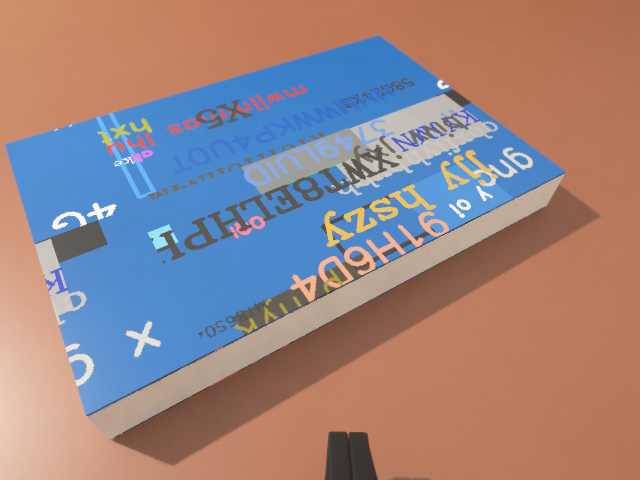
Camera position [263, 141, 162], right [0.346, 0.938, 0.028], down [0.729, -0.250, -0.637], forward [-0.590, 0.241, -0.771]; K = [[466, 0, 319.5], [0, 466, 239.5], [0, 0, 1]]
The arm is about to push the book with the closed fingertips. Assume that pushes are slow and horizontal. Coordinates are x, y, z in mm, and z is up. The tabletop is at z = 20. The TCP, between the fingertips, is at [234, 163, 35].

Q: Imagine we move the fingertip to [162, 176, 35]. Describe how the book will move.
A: It slides along with almost no turn.

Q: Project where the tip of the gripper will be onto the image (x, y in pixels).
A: [306, 236]
